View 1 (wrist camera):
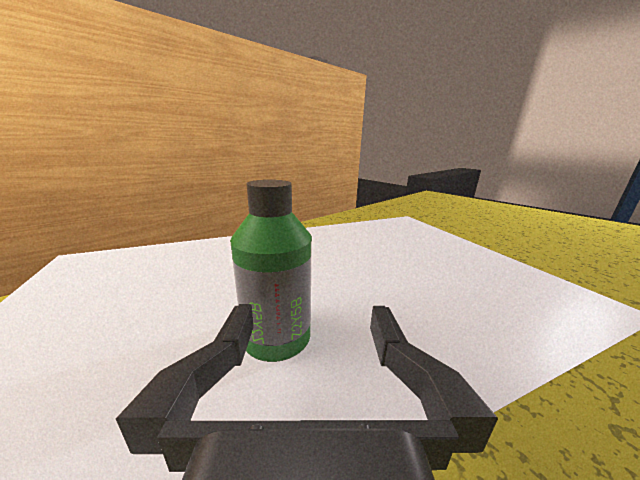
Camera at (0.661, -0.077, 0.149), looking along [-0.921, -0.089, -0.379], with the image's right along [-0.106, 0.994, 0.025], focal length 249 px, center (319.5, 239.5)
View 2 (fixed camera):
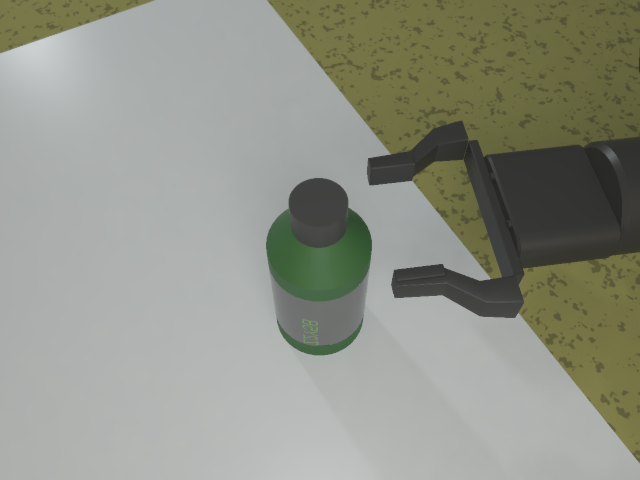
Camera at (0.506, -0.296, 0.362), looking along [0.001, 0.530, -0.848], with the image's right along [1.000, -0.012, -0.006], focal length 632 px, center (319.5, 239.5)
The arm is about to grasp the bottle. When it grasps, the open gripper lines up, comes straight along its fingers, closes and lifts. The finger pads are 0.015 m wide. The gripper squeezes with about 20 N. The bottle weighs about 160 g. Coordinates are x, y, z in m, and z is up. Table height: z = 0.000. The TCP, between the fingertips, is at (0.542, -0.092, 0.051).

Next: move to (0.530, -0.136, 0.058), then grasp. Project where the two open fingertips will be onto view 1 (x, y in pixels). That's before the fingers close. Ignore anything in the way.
(191, 288) and (301, 289)

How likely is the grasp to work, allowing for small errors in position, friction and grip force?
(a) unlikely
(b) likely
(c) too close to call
a

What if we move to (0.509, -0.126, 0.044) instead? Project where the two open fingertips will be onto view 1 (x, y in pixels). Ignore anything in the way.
(224, 289) and (320, 290)

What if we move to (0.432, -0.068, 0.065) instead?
(315, 232) and (387, 233)

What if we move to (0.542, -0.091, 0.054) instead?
(254, 312) and (373, 313)

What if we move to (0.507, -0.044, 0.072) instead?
(338, 263) and (441, 264)
